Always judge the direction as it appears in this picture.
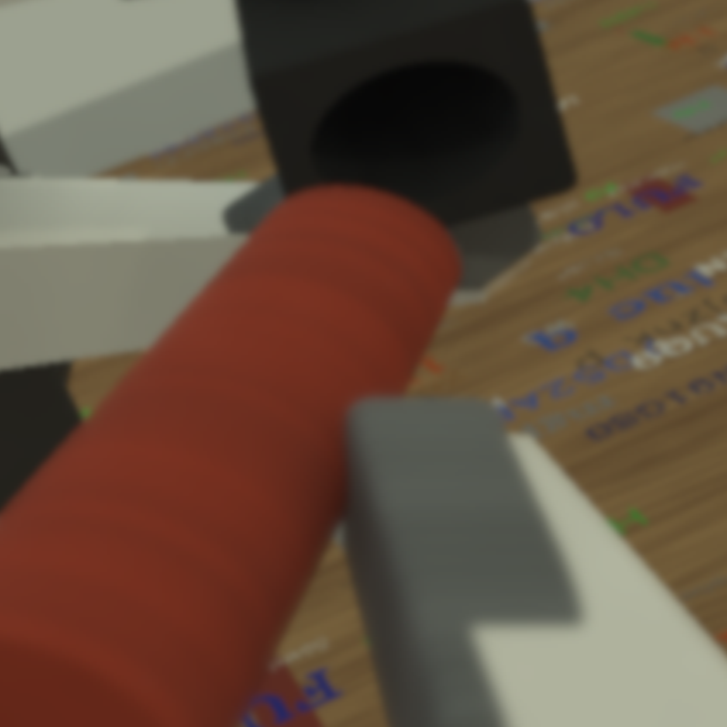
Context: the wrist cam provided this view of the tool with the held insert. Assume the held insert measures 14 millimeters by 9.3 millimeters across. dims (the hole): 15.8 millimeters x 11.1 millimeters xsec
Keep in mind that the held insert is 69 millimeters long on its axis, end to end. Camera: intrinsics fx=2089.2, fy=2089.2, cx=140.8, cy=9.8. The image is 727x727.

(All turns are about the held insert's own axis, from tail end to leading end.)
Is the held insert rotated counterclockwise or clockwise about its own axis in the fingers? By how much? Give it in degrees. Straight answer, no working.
clockwise, 8°

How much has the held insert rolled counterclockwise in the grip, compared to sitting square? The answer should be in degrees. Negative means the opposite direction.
-8
